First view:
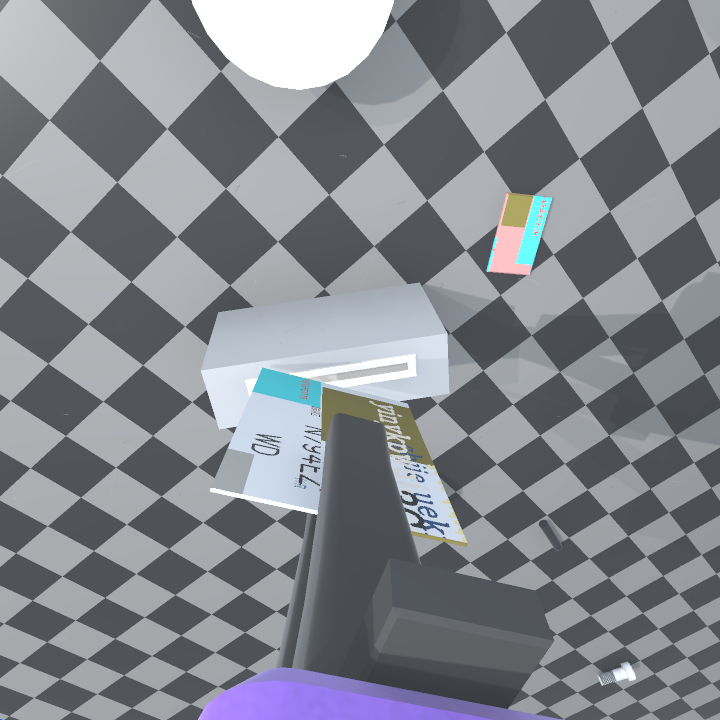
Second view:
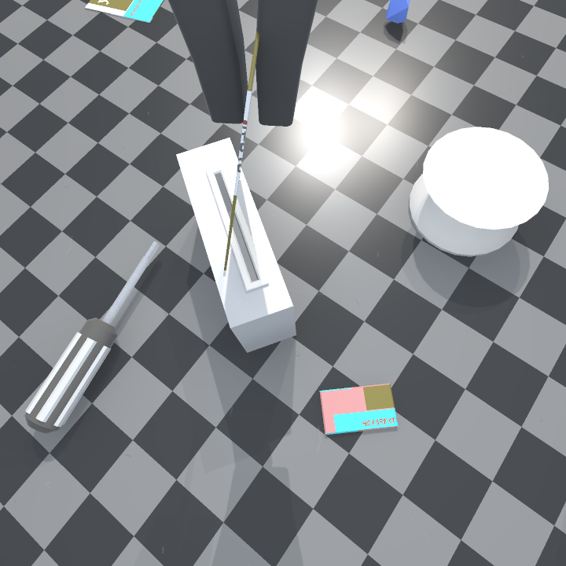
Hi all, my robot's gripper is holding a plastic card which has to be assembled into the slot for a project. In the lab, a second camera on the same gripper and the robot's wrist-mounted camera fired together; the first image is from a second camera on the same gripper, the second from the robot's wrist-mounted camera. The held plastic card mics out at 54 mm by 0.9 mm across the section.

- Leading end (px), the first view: x=335, y=386
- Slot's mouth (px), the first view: x=332, y=379
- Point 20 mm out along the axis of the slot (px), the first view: x=336, y=410
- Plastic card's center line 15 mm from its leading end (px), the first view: x=336, y=400
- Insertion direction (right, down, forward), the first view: [-0.10, -0.50, 0.86]
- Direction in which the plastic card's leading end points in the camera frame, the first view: [-0.06, -0.26, 0.96]
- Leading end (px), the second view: x=232, y=219
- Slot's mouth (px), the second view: x=235, y=223
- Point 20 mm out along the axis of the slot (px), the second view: x=226, y=198
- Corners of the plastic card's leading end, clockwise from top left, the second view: x=238, y=172, x=240, y=173, x=225, y=273, x=223, y=273
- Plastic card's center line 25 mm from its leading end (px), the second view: x=237, y=181
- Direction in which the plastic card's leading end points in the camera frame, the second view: [-0.19, 0.44, 0.88]
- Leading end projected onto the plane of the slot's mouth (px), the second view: x=234, y=225
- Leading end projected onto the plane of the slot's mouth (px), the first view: x=335, y=380
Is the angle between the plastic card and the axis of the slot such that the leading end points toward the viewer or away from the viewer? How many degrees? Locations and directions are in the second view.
0.9° toward
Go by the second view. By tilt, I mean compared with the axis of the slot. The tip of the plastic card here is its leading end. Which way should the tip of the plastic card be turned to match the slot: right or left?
Right
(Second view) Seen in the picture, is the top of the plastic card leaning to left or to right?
right
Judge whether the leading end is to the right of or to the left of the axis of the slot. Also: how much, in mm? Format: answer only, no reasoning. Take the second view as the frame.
0.6 mm left
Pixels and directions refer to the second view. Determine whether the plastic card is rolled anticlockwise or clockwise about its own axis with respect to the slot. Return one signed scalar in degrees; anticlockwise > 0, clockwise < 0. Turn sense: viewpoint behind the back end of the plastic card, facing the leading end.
-23.5
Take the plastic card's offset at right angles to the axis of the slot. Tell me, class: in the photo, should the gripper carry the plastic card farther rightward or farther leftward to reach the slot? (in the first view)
It should carry it farther leftward.
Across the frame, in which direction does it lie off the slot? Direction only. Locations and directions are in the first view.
right
